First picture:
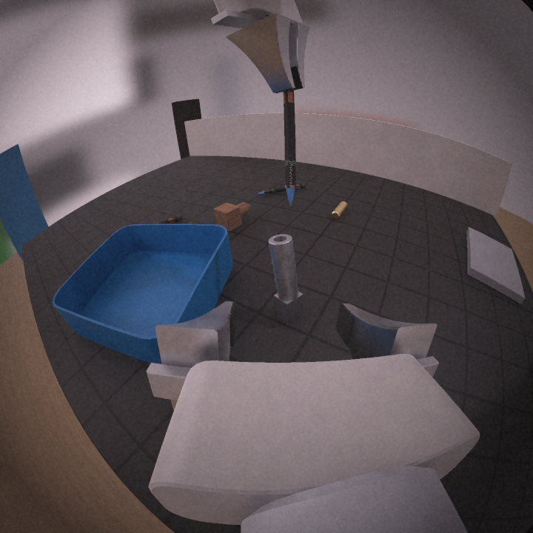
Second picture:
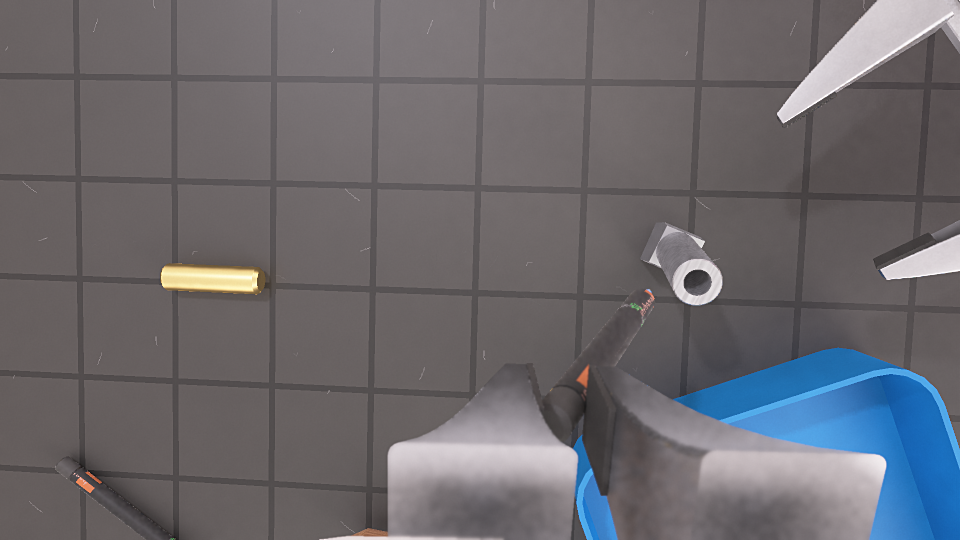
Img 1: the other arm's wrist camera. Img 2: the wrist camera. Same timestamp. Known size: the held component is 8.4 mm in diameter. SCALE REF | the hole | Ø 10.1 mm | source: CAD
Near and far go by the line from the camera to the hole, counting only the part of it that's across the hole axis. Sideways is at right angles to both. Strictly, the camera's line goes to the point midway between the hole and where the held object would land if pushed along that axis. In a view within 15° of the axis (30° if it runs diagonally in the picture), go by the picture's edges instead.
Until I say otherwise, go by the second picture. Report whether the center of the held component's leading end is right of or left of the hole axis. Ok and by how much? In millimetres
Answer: Left, 15.8 mm
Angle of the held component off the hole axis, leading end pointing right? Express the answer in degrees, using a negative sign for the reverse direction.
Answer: 14
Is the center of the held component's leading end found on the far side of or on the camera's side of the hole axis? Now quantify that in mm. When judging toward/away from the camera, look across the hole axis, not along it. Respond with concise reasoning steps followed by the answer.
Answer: The second picture: leading end at [649, 290], hole at [697, 282]
The first picture: leading end at [290, 206], hole at [280, 238]
Let g be the gap along the axis, d the offset away from the second picture's camera, and s the offset to the right in the second picture
s ≈ -15.8 mm
In the second picture it looks -6.0 mm out along the axis: 0.31 g + 0.94 d + 0.1 s = -6.0
In the first picture it looks 23.3 mm out along the axis: 0.92 g + 0.02 d - 0.4 s = 23.3
Solving: g = 18.7 mm, d = -10.9 mm
Final answer: Camera's side, 10.9 mm
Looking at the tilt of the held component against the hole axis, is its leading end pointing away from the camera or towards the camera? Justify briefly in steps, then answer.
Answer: Leading end at [649, 290]
50 mm back along its center line: [616, 335]
If it were straight, that would be at [669, 342]
The difference has a component of 25.9 px towards the camera
At about 3.54 px/mm, that's 25.9 / 3.54 = 7.3 mm
Its tail end leans asin(7.3 / 50) = 8° that way, so its leading end points away from the camera
Final answer: Away
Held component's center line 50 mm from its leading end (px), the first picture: [290, 143]
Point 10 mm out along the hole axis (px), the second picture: [702, 290]
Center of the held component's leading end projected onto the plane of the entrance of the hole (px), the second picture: [644, 276]
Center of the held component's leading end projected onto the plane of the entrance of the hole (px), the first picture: [293, 229]
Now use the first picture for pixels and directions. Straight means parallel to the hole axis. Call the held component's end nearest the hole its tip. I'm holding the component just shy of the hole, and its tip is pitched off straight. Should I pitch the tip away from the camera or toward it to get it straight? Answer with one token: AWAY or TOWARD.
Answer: AWAY
